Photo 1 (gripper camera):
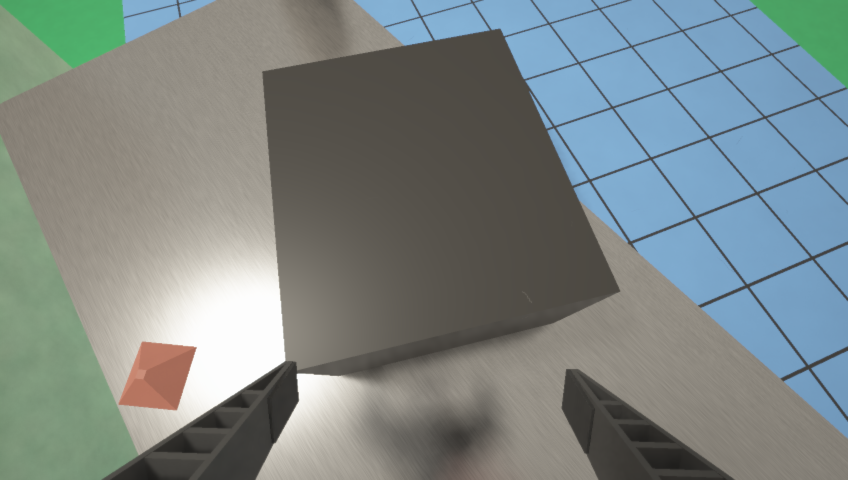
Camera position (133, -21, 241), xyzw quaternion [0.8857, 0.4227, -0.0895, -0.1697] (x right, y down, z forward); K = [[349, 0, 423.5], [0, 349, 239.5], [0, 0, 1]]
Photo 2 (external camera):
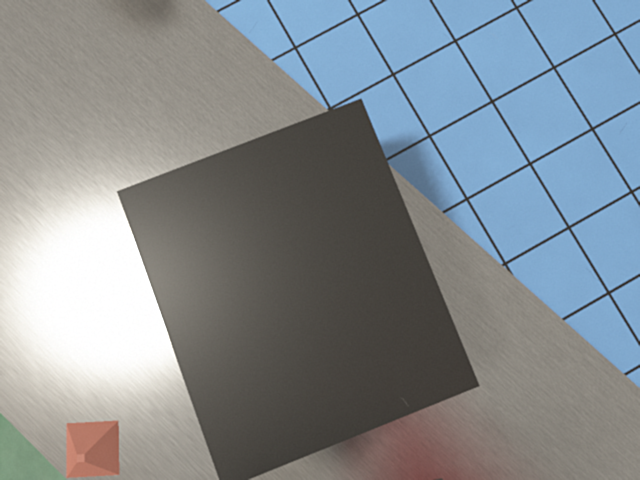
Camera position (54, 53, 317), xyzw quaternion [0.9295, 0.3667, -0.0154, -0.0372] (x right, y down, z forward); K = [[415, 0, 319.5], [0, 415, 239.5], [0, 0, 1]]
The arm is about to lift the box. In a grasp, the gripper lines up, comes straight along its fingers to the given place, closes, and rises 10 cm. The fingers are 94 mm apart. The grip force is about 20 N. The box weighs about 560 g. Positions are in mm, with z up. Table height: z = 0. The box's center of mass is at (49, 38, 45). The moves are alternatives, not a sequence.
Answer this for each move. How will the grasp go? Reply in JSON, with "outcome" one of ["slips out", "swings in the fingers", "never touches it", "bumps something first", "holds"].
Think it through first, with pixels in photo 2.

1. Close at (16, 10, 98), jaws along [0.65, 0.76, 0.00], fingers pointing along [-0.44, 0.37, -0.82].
Open fingertips: (123, 294) and (300, 273)
Their height above the table: 98 mm
Way in: clear.
Between the pads: nothing. They close 4 mm short of it.
Answer: {"outcome": "never touches it"}

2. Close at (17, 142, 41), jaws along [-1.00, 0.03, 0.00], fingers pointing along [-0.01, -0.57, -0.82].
Open fingertips: (319, 93) and (419, 188)
Their height above the table: 41 mm
Way in: clear.
The fingers overlap it by 9 mm from their tips.
They meet a corner or a slope.
That's too steep for friction to hold.
Answer: {"outcome": "slips out"}
